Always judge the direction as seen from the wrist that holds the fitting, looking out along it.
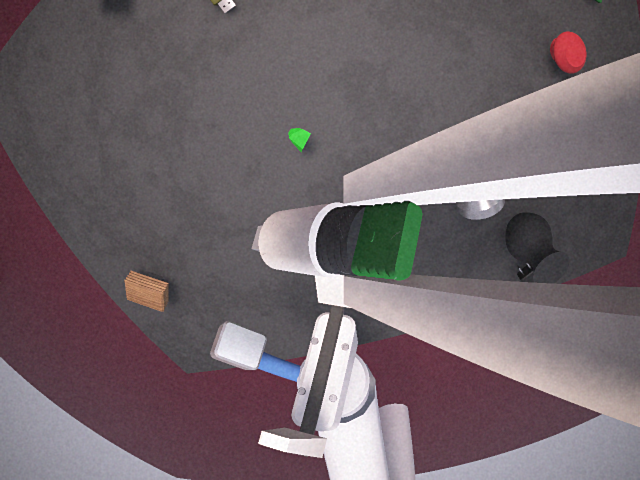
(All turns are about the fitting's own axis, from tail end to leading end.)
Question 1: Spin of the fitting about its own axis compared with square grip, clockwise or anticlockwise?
clockwise
